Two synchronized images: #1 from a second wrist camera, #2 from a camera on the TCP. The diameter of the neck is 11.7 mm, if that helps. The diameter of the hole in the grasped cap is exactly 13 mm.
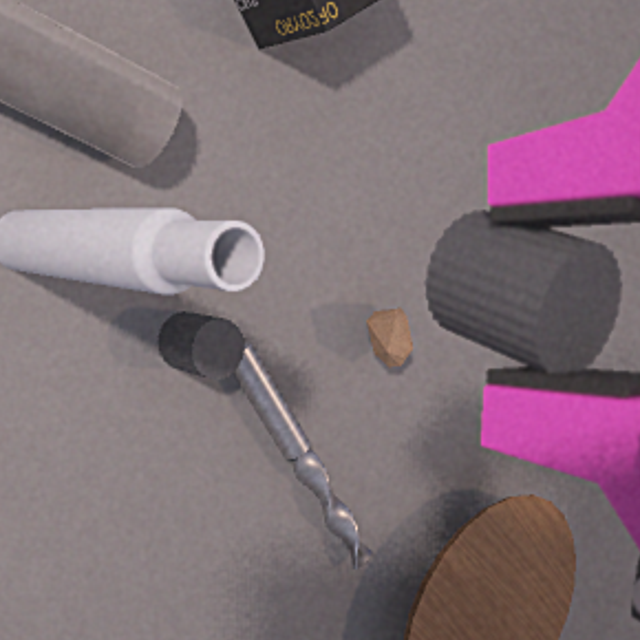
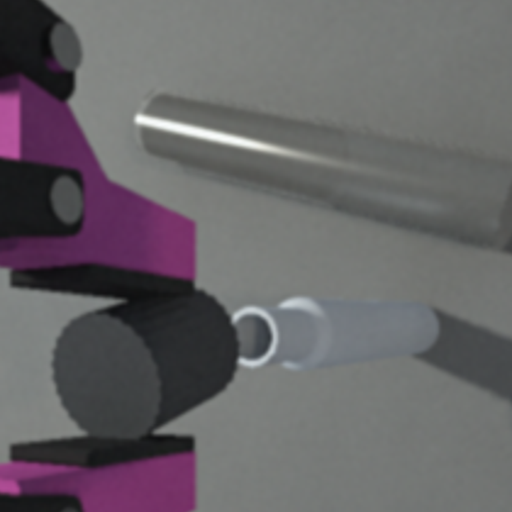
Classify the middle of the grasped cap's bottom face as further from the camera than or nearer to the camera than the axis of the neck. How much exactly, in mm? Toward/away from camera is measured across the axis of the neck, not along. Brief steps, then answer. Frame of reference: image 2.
Image 2: leading end at [188, 343], neck at [251, 337]
Image 1: leading end at [470, 271], neck at [235, 256]
Let g be the gap along the axis, d the offset away from image 2's camera, and s the offset downward in image 2
s ≈ 0.5 mm
In image 2 it looks 9.2 mm out along the axis: 0.48 g + 0.88 d = 9.2
In image 1 it looks 32.5 mm out along the axis: 0.55 g - 0.84 d + 0.04 s = 32.5
Solving: g = 40.9 mm, d = -11.9 mm
Answer: Nearer, 11.9 mm
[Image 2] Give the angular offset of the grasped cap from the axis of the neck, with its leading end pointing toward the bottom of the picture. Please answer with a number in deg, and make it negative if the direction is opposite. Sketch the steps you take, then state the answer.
Leading end at [188, 343]
10 mm back along its center line: [148, 360]
If it were straight, that would be at [147, 346]
The difference has a component of 14.8 px toward the bottom of the picture
At about 7.4 px/mm, that's 14.8 / 7.4 = 2.0 mm
Its rear end leans asin(2.0 / 10) = 12° that way, so its leading end points toward the top of the picture
Answer: -12
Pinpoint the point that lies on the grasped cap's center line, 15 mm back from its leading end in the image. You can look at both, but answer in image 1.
[552, 301]
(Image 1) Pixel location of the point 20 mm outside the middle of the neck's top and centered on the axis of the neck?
[309, 261]
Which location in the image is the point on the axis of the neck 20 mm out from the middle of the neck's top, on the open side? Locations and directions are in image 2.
[197, 340]
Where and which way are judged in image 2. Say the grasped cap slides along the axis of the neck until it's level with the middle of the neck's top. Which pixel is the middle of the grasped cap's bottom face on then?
[306, 336]
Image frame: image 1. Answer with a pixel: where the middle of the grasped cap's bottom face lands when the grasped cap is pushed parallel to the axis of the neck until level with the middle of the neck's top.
[293, 259]
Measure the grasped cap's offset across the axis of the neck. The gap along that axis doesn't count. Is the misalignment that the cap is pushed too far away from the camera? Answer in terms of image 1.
Yes
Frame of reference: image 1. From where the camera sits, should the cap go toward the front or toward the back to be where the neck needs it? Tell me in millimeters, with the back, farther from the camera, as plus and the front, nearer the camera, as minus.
-11.9 mm
